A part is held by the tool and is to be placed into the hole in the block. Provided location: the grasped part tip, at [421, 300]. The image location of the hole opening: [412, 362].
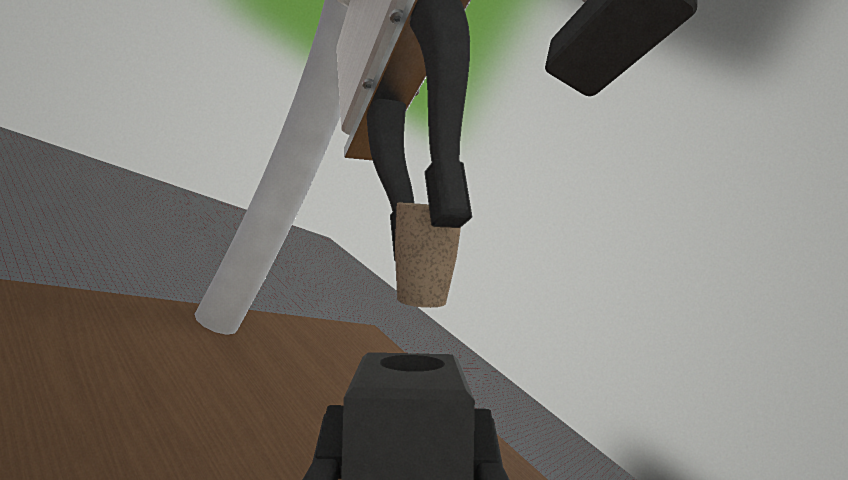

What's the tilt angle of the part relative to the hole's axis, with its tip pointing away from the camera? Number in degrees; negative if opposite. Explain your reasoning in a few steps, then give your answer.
If it were straight, the part would be seen about 84° from end-on
It's seen about 76° from end-on
Its rear end leans 84 - 76 = 8° toward the camera, so its tip points away from the camera
=> 8
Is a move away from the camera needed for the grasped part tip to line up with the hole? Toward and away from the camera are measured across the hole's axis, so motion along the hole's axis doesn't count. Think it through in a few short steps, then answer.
Tip at [421, 300], hole at [412, 362]
Gap along the axis ≈ 18.7 mm
Pushed straight in, it lands at [420, 360]
Its miss has a component of 2.5 px away from the camera
Scale that way ≈ 0.79 px/mm
Offset = 2.5 / 0.79 = 3.2 mm
=> No
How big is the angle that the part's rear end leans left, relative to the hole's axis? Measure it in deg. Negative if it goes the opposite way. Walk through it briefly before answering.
Tip at [421, 300]
20 mm back along its center line: [427, 238]
If it were straight, that would be at [423, 237]
The difference has a component of 4.0 px right
At about 3.17 px/mm, that's 4.0 / 3.17 = 1.3 mm
Its rear end leans asin(1.3 / 20) = 4° that way, so its tip points left
=> -4
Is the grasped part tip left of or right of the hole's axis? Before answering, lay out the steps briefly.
Tip at [421, 300], hole at [412, 362]
Gap along the axis ≈ 18.7 mm
Pushed straight in, it lands at [420, 360]
Its miss has a component of 8.1 px right
Scale that way ≈ 3.2 px/mm
Offset = 8.1 / 3.2 = 2.5 mm
=> Right
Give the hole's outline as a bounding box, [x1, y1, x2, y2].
[379, 354, 444, 371]
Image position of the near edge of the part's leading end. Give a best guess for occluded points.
[421, 307]
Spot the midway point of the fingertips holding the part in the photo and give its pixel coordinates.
[429, 242]
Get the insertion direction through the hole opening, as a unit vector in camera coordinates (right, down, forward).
[-0.02, 1.00, -0.03]
